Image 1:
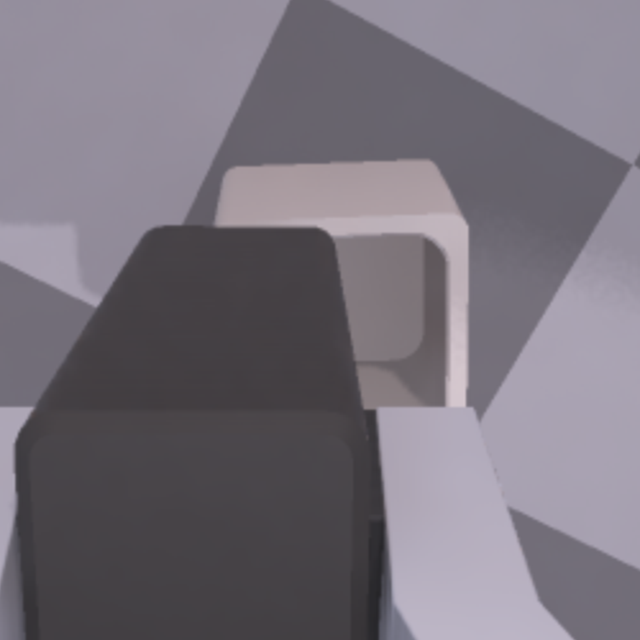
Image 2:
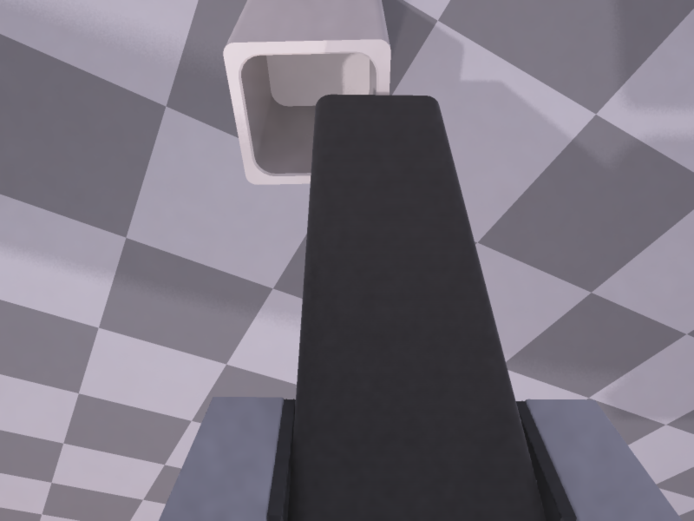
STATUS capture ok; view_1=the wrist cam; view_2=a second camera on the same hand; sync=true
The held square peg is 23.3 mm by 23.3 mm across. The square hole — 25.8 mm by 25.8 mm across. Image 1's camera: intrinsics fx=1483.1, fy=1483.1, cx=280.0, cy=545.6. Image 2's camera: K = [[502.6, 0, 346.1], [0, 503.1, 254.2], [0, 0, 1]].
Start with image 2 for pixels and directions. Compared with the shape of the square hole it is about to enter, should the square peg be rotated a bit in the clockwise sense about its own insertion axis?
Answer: No

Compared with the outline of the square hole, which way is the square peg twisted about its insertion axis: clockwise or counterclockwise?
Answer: It's twisted clockwise.

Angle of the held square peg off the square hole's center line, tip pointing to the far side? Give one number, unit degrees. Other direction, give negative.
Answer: -4.3

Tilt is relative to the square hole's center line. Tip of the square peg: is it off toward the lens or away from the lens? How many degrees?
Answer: Toward the lens, 4.3°

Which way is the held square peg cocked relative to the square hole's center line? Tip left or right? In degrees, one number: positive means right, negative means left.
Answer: -0.3

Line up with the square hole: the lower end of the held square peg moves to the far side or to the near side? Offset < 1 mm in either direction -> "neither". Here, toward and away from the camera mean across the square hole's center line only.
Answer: Near side

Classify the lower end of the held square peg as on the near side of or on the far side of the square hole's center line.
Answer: Far side
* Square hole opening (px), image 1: (342,342)
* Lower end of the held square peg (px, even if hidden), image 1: (237,322)
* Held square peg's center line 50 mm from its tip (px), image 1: (218,438)
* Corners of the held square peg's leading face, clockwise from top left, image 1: (148,234), (325,234), (324,407), (153,406)
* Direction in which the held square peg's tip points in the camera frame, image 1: [0.01, -0.35, 0.94]
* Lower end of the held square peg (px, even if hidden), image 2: (374,145)
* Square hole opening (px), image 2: (311,119)
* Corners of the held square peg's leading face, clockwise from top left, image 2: (321,96), (433,98), (419,186), (323,185)
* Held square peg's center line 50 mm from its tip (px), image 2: (391,362)
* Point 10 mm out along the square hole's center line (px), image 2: (309,144)
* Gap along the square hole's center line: 3.5 mm
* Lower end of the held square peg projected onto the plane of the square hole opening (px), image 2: (373,136)
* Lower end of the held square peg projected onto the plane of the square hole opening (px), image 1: (238,314)

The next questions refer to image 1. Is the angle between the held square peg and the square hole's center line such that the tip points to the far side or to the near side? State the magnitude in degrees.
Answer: Far side, 4.3°
